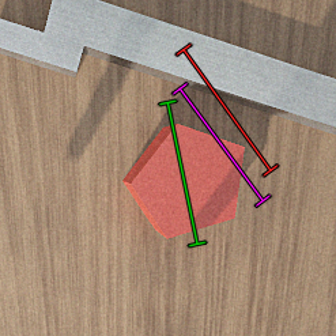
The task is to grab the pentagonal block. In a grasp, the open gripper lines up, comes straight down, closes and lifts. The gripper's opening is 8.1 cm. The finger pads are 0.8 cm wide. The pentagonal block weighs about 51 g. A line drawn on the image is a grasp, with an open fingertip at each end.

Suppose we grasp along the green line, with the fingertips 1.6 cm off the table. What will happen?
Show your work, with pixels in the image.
Open fingertips: (167, 102) and (197, 244)
Way in: clear.
The fingers overlap it by 0.7 cm from their tips.
Width at the pads: 5.7 cm
Once gripped, the pads press on it head-on.
Weight: about 51 g
Center of mass: (182, 182), 0.2 cm horizontally from the middle of where it's gripped
The pads can hold that.
Answer: It's held firmly, and lifts cleanly.
